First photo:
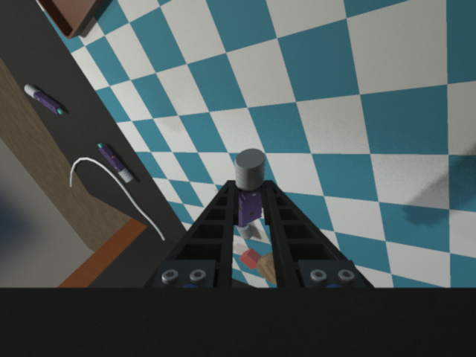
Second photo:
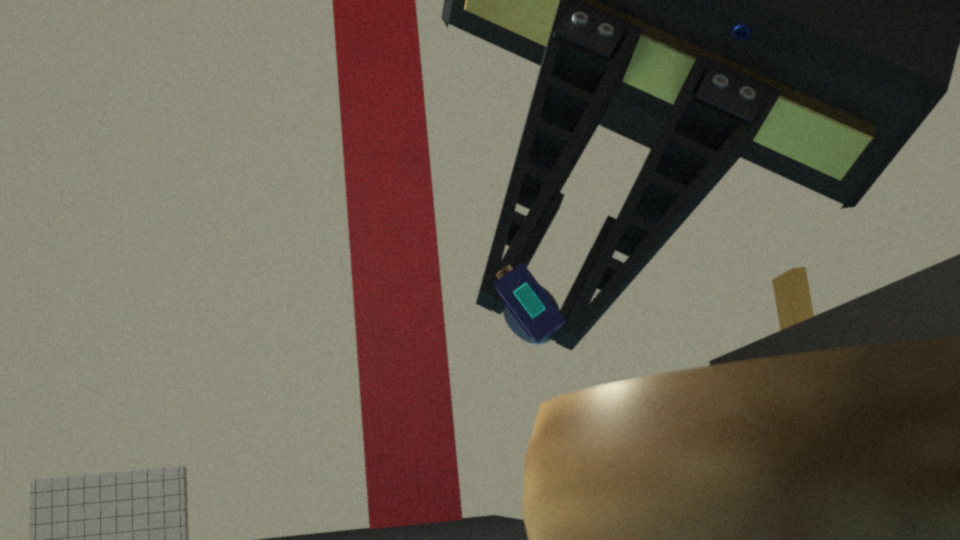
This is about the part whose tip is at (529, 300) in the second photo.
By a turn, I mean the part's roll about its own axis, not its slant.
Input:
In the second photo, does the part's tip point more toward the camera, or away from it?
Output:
Toward
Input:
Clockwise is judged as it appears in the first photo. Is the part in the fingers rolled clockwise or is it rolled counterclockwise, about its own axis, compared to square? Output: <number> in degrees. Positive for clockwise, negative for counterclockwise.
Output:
-27
